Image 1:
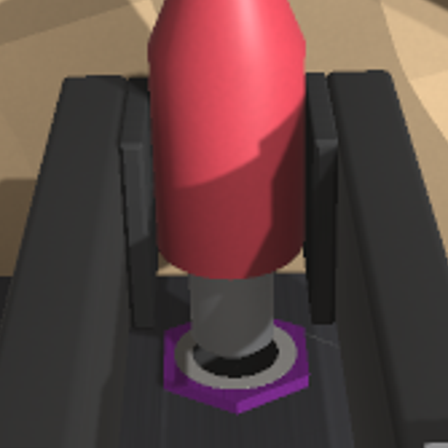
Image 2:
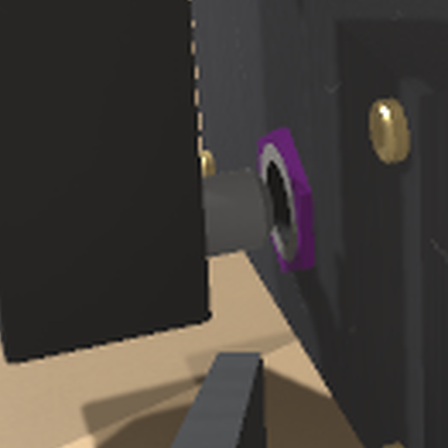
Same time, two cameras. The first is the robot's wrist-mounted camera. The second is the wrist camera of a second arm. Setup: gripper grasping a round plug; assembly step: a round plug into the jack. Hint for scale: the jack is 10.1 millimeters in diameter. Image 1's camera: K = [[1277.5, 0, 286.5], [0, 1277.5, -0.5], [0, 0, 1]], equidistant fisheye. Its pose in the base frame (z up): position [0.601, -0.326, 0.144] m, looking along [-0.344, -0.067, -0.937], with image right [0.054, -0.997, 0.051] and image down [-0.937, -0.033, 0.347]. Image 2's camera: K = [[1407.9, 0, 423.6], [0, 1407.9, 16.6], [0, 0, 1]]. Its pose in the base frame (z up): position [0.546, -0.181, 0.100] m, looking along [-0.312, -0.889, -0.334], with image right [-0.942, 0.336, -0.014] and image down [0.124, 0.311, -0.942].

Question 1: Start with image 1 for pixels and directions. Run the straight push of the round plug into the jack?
Yes. It's lined up and straight, so push it straight in.
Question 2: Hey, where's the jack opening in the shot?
(235, 352)
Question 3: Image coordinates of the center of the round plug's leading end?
(233, 341)
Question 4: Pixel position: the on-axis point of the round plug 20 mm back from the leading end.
(229, 192)
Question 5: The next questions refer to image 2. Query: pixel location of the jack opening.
(278, 202)
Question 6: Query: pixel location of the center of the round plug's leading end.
(266, 205)
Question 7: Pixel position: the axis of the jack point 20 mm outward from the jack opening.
(113, 235)
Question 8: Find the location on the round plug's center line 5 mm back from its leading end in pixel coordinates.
(225, 213)
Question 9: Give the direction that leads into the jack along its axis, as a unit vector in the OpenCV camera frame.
[0.92, -0.14, 0.36]
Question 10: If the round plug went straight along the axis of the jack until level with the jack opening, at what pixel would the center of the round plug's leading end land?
(279, 202)
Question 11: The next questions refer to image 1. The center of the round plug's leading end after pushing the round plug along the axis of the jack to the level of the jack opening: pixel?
(233, 352)
